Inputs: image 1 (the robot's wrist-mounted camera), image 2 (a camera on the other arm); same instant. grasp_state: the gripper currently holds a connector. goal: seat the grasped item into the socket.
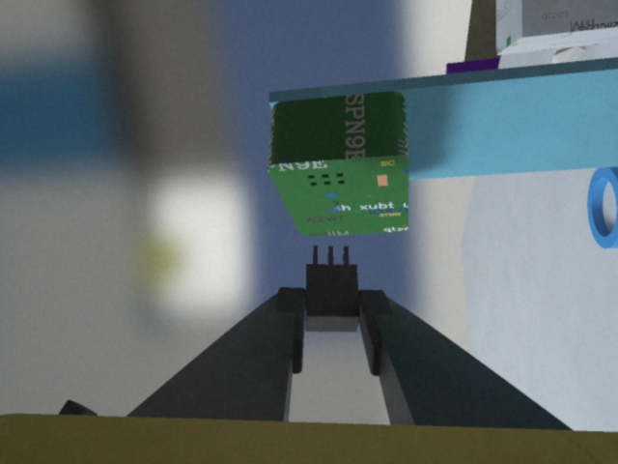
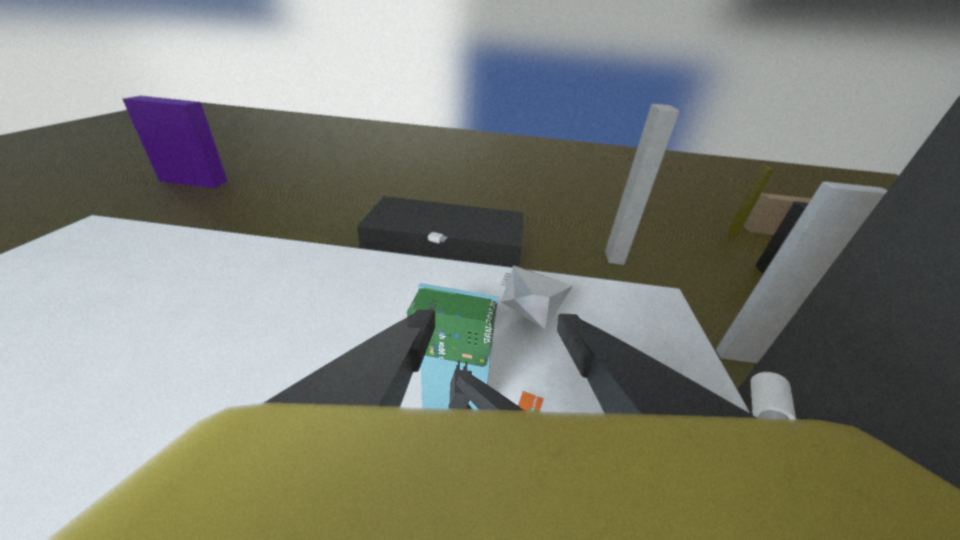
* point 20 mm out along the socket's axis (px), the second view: [467, 359]
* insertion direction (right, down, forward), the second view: [0.19, -0.55, 0.82]
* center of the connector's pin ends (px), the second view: [460, 366]
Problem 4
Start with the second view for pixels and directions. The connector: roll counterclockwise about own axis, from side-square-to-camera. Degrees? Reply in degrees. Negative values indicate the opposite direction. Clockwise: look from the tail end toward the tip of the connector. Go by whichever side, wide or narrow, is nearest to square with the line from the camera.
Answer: -12
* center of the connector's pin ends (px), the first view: [330, 251]
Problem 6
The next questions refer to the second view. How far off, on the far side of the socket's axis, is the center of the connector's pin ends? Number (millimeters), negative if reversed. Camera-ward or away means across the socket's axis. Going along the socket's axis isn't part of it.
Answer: +1.7
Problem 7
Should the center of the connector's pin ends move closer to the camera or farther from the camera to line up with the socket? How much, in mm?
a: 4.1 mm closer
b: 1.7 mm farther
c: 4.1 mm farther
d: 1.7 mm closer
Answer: d
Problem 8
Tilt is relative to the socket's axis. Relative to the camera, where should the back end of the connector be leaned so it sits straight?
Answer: Toward the camera
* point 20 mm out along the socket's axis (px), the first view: [325, 231]
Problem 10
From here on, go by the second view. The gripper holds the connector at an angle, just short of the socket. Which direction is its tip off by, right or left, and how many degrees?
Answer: Left, 13 degrees
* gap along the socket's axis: 26.1 mm
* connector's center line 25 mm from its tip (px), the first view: [331, 318]
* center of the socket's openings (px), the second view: [472, 338]
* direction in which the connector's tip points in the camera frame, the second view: [-0.03, -0.62, 0.79]
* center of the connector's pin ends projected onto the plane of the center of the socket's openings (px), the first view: [331, 183]
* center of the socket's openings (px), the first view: [326, 179]
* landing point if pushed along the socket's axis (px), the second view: [468, 339]
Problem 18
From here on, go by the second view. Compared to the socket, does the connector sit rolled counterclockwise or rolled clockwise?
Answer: clockwise
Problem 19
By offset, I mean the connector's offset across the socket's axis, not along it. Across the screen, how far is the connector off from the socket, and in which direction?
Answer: 2.7 mm to the left
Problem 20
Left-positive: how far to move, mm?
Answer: -2.7 mm
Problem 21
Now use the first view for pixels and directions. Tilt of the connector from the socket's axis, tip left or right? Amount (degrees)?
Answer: left, 1°
